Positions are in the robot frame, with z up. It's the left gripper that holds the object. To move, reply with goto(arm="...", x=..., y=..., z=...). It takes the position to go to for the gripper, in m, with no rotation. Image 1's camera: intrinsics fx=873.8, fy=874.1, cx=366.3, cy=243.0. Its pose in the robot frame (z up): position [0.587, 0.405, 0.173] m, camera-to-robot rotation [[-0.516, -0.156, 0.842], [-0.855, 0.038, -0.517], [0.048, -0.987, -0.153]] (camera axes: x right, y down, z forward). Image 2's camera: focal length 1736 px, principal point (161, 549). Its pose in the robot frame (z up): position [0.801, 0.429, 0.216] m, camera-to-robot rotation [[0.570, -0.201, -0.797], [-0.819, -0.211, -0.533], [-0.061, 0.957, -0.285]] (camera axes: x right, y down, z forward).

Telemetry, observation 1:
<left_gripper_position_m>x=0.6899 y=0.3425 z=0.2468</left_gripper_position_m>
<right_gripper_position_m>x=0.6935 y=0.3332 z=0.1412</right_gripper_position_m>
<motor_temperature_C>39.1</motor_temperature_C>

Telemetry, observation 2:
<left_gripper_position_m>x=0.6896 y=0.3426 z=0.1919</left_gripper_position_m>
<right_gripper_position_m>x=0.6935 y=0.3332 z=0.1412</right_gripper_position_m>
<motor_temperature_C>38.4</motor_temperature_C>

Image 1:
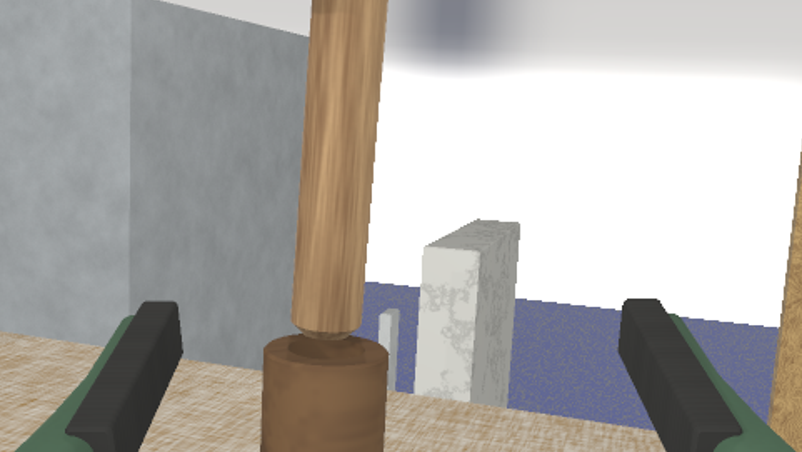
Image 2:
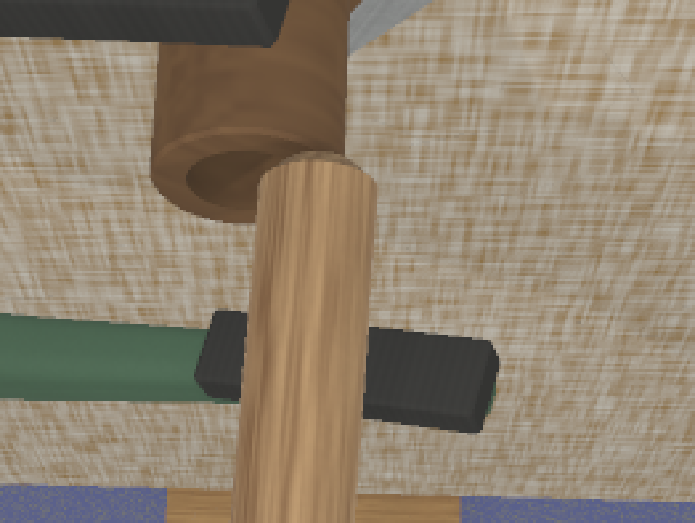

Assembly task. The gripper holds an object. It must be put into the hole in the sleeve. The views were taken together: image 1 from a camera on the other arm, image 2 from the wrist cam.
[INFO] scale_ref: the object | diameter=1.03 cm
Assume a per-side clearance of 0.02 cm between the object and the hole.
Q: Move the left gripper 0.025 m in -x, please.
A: goto(arm="left", x=0.6646, y=0.3426, z=0.1919)
